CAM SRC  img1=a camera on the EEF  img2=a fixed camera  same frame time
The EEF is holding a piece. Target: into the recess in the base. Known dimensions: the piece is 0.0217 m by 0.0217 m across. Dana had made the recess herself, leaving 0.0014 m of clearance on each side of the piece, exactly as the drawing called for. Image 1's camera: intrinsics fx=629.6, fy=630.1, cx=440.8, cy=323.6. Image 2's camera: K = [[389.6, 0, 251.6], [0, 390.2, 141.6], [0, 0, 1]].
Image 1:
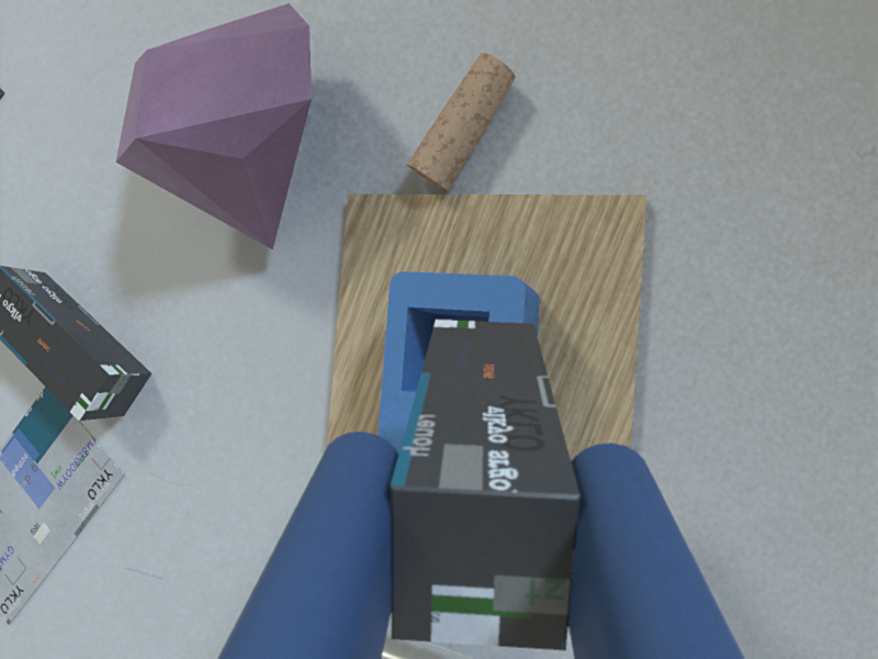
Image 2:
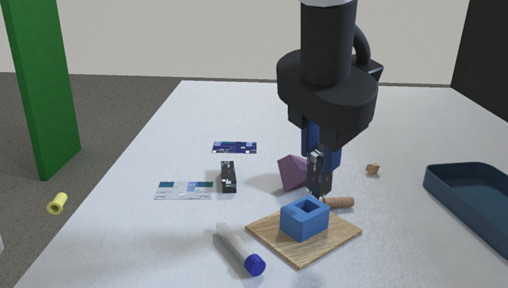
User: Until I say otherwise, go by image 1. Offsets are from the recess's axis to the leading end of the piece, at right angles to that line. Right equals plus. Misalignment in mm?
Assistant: 18 mm
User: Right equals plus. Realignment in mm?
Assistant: -18 mm
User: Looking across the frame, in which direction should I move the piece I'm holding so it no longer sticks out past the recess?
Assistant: To the left.
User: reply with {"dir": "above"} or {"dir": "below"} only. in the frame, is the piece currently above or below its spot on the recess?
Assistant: {"dir": "below"}
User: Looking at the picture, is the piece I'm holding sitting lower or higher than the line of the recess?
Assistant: lower
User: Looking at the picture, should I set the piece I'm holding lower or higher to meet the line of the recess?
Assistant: higher
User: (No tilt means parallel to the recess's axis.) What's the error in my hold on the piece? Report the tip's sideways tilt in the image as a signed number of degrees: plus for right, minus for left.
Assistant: -11.5°
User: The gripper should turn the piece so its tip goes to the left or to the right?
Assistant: So the tip goes to the right.
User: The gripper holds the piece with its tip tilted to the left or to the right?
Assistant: The tip is tilted to the left.
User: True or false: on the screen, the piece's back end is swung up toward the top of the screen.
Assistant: False
